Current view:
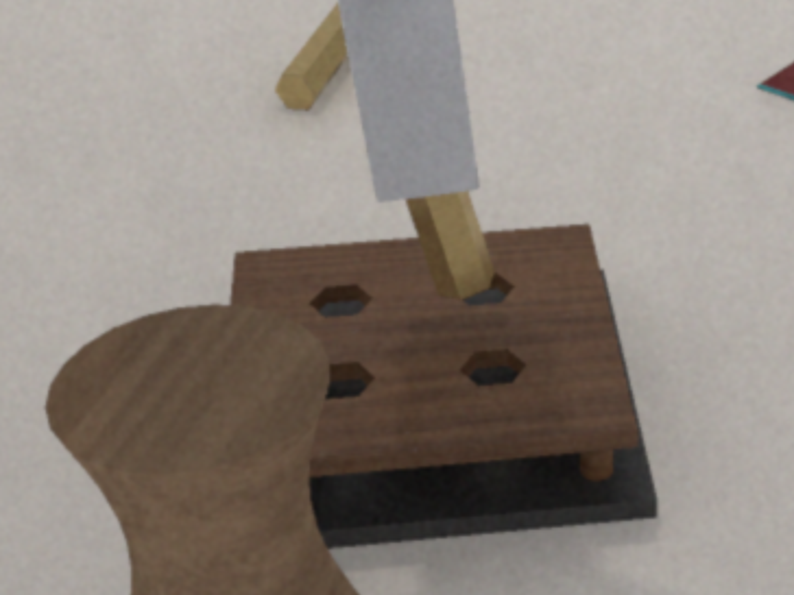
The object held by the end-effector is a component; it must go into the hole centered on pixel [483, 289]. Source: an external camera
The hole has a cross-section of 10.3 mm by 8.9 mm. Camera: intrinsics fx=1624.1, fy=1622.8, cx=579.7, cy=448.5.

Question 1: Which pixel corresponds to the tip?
[467, 285]

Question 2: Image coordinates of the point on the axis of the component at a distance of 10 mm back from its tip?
[448, 230]

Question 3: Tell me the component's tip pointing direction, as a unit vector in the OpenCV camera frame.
[0.24, 0.78, 0.58]

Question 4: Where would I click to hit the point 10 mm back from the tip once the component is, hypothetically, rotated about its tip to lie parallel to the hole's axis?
[463, 230]

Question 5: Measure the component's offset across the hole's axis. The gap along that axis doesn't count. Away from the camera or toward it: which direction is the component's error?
Toward the camera.

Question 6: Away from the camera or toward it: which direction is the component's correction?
Away from the camera.

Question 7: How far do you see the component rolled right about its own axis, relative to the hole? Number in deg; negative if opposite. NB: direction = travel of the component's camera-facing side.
16
